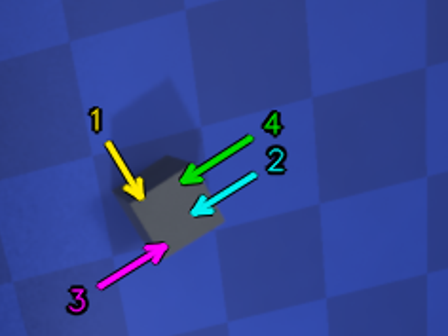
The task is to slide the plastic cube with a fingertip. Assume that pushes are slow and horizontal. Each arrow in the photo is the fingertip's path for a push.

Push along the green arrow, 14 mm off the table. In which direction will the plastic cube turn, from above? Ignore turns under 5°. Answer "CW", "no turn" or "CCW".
CCW
